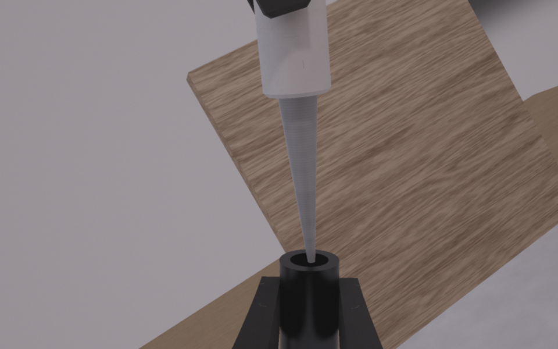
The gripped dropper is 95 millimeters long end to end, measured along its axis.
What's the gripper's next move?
Swing the gripped dropper's back end 5 deg right and 5 deg to the far side, pivoting on its tip. Shift the gripped dropper 1 mm left and 2 mm to the far side. Then guide it straight in.
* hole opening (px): (309, 259)
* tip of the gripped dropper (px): (311, 261)
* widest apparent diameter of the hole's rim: 39 px
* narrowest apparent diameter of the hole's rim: 14 px
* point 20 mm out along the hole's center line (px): (309, 187)
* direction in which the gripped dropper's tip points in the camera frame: [0.09, 0.96, 0.28]
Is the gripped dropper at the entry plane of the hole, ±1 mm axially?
yes
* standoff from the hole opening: 0 mm
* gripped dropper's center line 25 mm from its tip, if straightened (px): (311, 168)
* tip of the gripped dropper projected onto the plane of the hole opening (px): (311, 262)
